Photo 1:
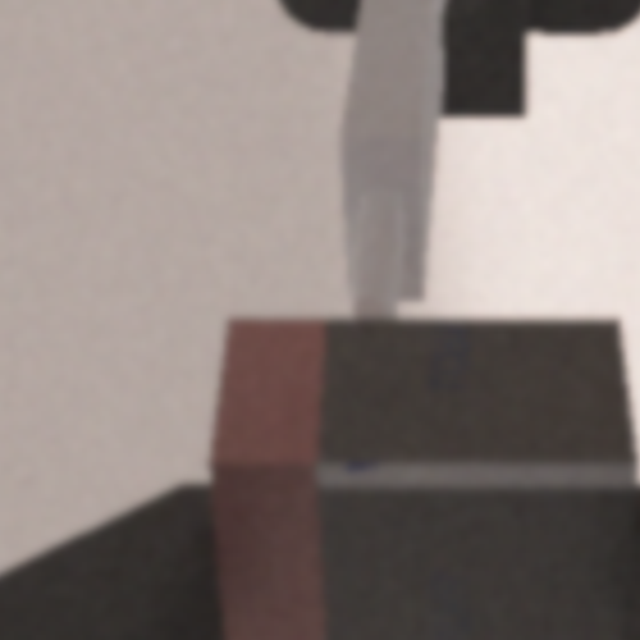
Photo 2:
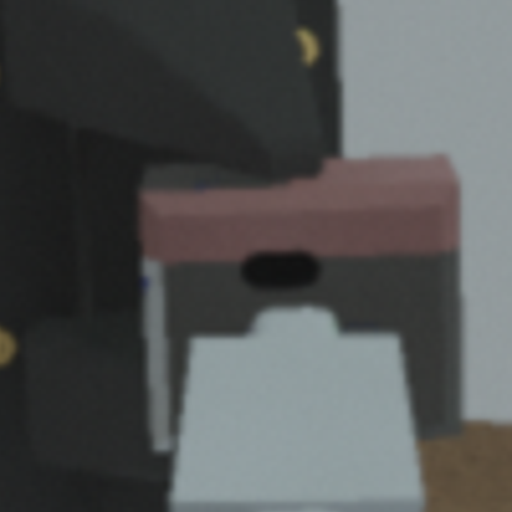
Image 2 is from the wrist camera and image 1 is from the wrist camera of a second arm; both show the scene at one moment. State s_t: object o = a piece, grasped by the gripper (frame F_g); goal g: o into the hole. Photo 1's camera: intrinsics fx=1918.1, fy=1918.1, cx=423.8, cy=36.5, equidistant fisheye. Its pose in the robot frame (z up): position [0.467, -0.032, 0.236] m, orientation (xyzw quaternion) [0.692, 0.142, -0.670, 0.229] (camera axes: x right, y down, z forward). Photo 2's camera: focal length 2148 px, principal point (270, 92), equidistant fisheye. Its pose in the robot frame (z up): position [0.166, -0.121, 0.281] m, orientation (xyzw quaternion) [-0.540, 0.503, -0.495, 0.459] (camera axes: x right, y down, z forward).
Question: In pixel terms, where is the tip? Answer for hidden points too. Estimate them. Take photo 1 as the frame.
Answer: (370, 325)
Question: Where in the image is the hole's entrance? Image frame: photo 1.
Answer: (349, 447)
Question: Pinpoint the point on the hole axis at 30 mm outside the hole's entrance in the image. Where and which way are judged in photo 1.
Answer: (361, 203)
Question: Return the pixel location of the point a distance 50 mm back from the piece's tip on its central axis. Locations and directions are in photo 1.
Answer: (409, 3)
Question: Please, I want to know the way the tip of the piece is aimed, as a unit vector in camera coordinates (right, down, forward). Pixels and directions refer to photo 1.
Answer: [-0.05, 0.51, -0.86]
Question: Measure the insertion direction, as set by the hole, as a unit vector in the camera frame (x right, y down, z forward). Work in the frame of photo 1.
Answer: [0.00, 0.50, -0.87]
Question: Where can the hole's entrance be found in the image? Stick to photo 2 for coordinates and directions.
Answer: (280, 270)
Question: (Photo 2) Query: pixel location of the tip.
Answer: (295, 322)
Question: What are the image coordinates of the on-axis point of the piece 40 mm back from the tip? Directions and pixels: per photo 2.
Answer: (297, 496)
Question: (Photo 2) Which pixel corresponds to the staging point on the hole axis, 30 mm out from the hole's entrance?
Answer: (283, 356)
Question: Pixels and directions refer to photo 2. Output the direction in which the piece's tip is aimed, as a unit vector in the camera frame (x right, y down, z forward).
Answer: [0.01, -0.20, 0.98]
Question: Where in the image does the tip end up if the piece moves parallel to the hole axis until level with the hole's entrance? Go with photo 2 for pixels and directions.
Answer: (292, 281)
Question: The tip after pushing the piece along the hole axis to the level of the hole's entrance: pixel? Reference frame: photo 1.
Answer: (365, 459)
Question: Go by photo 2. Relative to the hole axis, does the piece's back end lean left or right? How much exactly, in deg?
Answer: left, 1°
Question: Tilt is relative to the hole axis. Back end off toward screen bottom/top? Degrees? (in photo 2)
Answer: Toward screen bottom, 3°
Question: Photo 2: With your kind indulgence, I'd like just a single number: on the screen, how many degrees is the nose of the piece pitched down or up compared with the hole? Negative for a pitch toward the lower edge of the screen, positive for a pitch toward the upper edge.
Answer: +3°
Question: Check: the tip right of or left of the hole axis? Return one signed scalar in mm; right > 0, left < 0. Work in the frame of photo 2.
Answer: +1.2
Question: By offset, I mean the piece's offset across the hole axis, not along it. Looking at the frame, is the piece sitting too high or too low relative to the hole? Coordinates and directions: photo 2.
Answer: Too low
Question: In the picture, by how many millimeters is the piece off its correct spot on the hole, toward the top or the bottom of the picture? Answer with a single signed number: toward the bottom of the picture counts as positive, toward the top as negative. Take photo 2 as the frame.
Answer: +1.1 mm
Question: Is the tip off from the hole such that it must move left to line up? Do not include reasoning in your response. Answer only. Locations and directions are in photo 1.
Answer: yes
